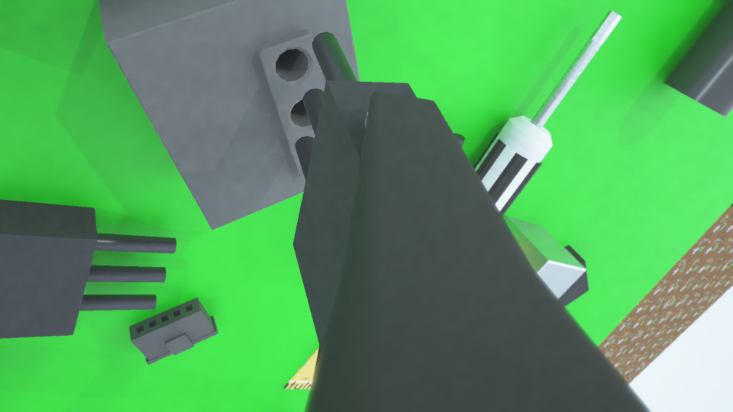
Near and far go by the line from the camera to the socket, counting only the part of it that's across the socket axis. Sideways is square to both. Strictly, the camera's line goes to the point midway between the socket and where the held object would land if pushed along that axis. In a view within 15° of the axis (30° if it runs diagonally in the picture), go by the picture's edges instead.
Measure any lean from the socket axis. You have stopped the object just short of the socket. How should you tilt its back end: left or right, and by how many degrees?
Right, 9.2°

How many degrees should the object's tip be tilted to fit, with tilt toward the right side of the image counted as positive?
-9.2°

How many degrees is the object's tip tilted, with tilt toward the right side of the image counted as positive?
9.2°

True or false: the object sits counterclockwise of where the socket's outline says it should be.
False.

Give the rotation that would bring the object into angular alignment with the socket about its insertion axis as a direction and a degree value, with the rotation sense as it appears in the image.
anticlockwise 20.5 deg

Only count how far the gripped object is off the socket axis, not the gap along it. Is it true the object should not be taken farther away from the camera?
No

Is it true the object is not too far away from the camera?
Yes

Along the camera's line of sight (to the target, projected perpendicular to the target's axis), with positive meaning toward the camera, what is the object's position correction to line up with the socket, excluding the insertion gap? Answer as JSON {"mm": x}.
{"mm": -8}

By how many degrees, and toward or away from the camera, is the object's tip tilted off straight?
2.7 degrees, toward the camera.

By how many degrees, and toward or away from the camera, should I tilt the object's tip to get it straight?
2.7 degrees, away from the camera.

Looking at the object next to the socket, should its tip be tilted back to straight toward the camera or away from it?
Its tip should be tilted back away from the camera.
